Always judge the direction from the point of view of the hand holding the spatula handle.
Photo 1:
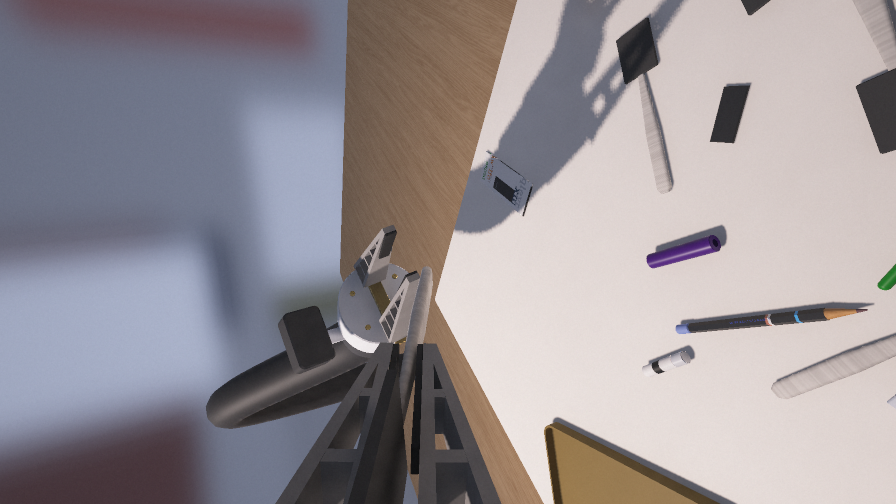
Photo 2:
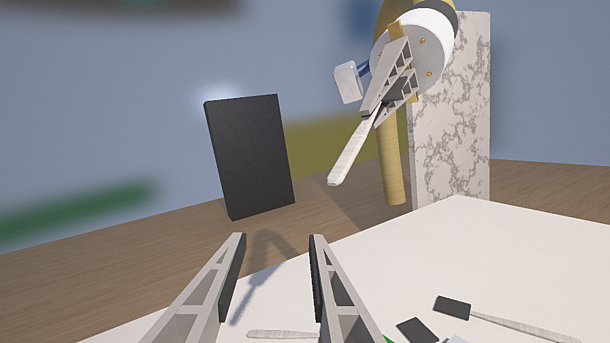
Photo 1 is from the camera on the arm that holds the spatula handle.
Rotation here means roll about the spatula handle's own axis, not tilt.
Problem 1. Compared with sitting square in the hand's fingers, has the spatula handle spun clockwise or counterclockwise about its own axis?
counterclockwise
